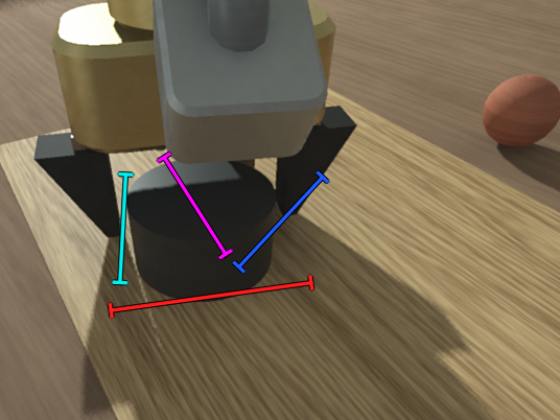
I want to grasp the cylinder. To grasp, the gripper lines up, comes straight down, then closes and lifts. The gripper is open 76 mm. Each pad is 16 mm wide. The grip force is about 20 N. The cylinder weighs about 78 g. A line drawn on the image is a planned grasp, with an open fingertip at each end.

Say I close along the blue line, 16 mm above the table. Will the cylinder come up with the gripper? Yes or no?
No
